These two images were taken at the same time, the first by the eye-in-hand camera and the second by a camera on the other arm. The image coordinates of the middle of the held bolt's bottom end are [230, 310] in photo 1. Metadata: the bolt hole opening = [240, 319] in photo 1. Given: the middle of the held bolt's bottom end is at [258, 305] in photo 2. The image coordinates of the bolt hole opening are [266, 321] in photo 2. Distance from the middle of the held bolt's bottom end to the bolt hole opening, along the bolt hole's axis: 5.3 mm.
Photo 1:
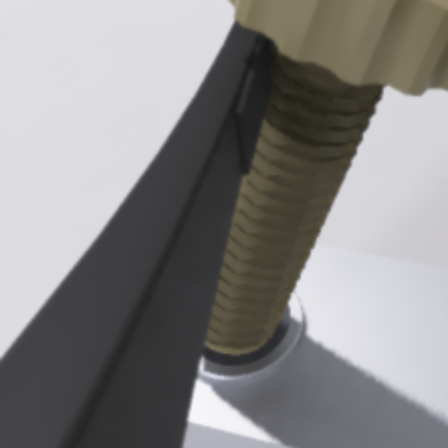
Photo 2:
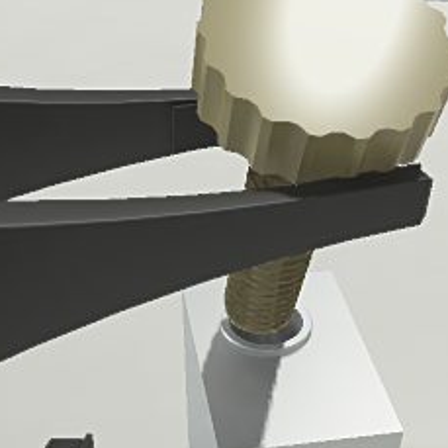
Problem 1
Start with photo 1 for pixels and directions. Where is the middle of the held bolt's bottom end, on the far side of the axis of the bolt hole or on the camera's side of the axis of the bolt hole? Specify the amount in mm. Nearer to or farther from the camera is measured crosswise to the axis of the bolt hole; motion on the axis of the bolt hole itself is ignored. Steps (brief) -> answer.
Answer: Photo 1: lower end at [230, 310], bolt hole at [240, 319]
Photo 2: lower end at [258, 305], bolt hole at [266, 321]
Let g be the gap along the axis, d the offset away from photo 1's camera, and s the offset to the right in photo 1
s ≈ -1.6 mm
In photo 1 it looks 2.2 mm out along the axis: 0.65 g + 0.76 d + 0.01 s = 2.2
In photo 2 it looks -2.3 mm across the axis (right is positive): 0.73 d + 0.68 s = -2.3
Solving: g = 5.4 mm, d = -1.7 mm
Final answer: 1.7 mm to the camera's side

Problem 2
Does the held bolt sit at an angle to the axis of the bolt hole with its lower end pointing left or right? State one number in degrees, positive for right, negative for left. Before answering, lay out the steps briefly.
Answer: Lower end at [230, 310]
50 mm back along its center line: [306, 121]
If it were straight, that would be at [198, 100]
The difference has a component of 101.4 px right
At about 5.98 px/mm, that's 101.4 / 5.98 = 17.0 mm
Its tail end leans asin(17.0 / 50) = 20° that way, so its lower end points left
Final answer: -20

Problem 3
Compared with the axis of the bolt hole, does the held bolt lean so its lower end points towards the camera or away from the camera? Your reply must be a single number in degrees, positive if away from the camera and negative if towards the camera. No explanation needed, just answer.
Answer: 8
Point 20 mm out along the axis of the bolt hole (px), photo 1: [229, 246]
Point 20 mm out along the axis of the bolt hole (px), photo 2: [268, 260]
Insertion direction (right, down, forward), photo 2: [0.00, 0.73, 0.68]
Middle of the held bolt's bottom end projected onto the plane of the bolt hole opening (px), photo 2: [257, 320]
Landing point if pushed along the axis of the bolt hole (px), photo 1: [233, 328]
